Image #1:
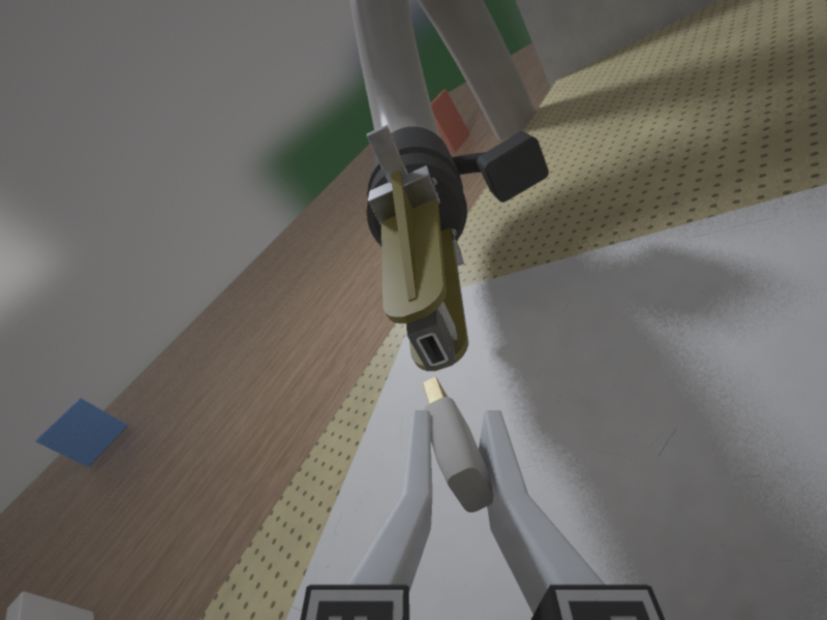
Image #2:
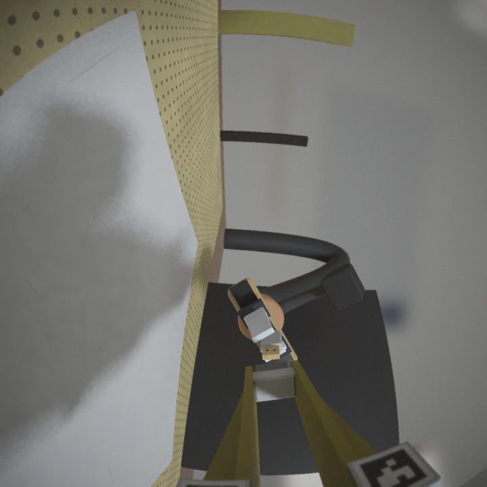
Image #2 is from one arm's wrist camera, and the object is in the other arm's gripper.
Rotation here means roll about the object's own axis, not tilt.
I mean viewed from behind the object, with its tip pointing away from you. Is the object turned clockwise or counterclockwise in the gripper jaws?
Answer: Counterclockwise
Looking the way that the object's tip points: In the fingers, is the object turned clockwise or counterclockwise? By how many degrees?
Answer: Counterclockwise, 26°
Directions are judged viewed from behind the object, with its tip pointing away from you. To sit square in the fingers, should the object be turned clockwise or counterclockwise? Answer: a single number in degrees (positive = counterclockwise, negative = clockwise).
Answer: -26
